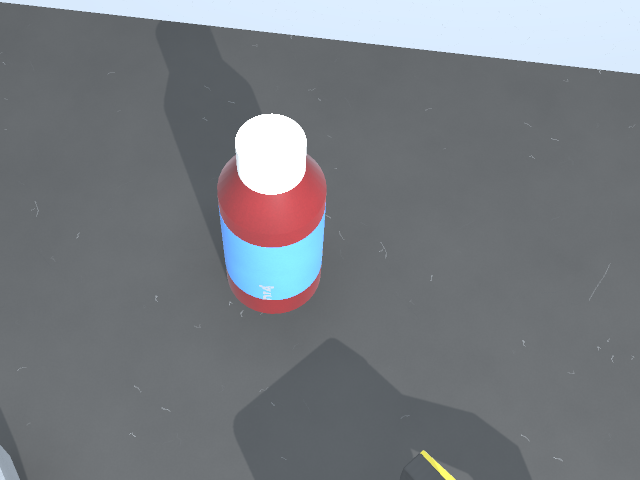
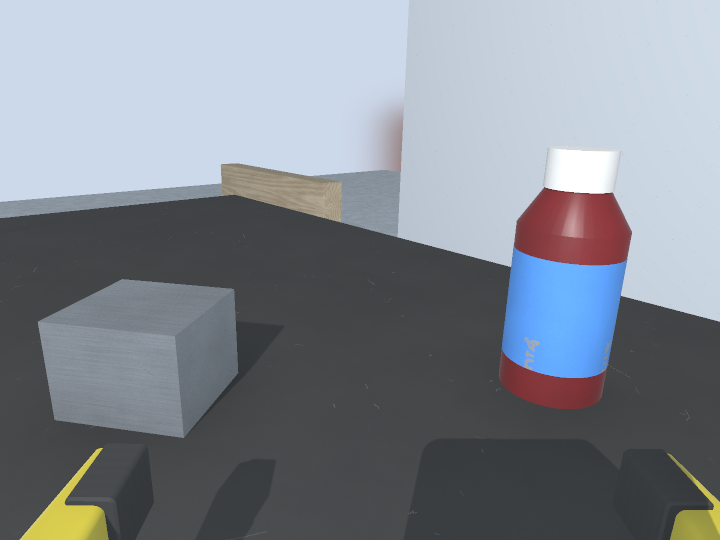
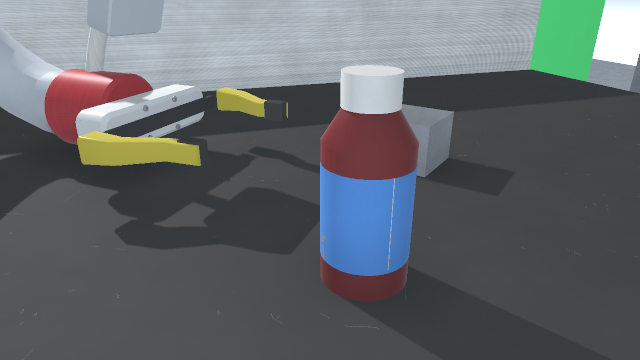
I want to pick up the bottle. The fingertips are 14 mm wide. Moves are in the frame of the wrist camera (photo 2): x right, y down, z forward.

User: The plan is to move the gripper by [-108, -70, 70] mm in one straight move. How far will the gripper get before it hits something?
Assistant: All the way
